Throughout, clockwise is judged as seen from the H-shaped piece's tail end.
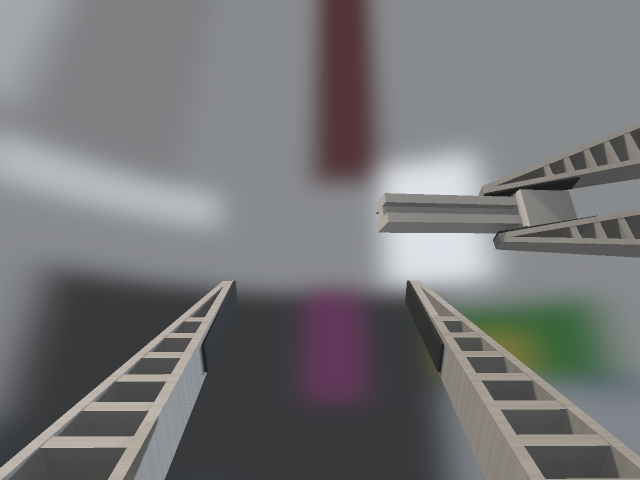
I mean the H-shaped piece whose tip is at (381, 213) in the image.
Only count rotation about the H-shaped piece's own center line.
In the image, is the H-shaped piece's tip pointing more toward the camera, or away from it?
Toward
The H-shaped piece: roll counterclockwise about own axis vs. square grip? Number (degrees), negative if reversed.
6.6
